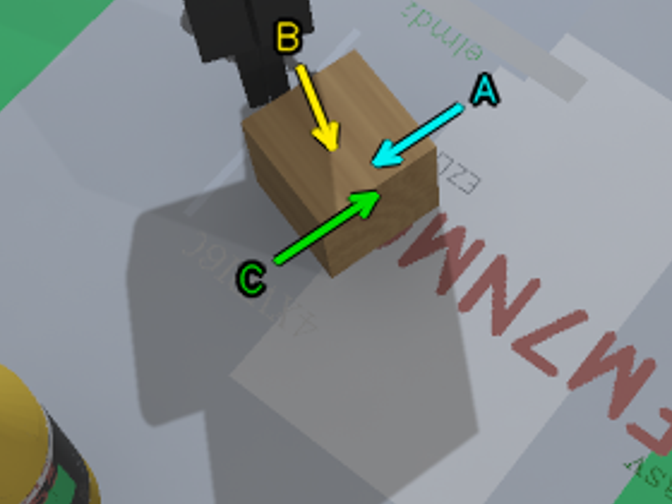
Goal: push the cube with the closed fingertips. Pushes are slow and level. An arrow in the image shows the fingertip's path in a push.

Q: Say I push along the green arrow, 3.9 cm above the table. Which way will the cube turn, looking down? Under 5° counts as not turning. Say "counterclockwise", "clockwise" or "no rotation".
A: counterclockwise
